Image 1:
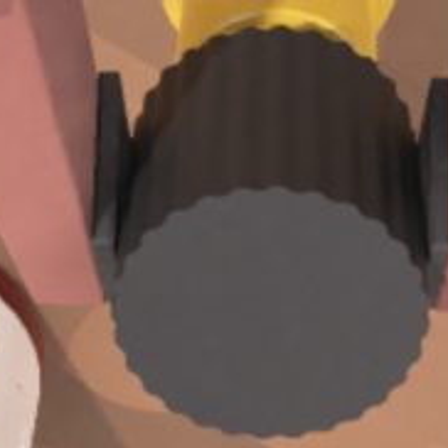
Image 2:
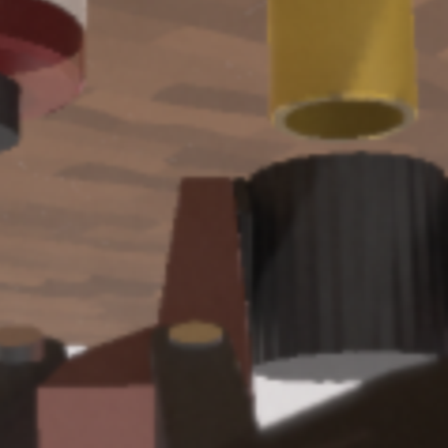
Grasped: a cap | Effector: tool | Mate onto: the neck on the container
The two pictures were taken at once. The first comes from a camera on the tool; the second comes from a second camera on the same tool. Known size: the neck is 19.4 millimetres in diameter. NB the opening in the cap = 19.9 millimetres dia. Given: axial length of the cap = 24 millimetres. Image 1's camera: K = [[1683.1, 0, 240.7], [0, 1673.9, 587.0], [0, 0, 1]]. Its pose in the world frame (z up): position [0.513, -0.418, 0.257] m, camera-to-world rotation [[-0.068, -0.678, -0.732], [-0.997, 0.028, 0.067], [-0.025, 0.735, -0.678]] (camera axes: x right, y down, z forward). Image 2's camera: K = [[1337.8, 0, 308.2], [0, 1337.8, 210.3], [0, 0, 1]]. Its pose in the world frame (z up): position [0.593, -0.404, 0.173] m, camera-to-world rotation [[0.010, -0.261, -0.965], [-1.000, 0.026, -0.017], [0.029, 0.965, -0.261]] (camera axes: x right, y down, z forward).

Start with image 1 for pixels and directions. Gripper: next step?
It's lined up and straight, so slide it straight on.
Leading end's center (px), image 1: (273,155)
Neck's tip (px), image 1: (275,106)
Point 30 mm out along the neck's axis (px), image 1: (271,302)
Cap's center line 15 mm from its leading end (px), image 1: (271,254)
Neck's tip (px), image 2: (344,120)
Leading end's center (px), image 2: (346,181)
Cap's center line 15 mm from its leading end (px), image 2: (350,296)
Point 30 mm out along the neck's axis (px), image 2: (352,348)
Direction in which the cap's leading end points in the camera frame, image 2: [-0.03, -0.97, 0.26]
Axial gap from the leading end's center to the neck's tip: 8 mm
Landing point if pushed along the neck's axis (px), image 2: (343,120)
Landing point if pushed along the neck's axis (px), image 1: (274,106)
